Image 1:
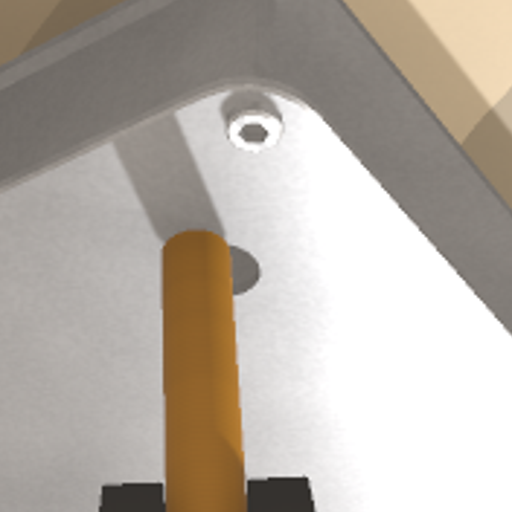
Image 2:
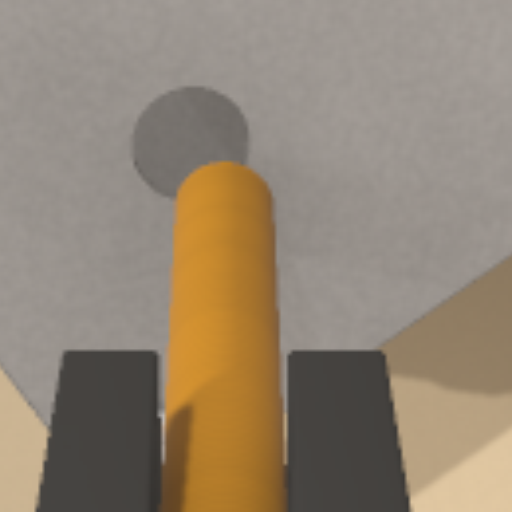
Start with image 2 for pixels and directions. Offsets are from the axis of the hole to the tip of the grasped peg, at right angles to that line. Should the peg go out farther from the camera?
No
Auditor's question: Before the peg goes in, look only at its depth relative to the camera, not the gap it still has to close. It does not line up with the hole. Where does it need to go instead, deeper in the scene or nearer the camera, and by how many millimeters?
Nearer the camera, 4.7 mm
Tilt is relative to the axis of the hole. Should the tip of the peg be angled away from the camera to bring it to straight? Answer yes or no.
yes
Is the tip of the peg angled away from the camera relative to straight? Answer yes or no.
no
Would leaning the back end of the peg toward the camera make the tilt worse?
No
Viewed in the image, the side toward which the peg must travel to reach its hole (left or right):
Left
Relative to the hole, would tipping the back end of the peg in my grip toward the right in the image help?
Yes
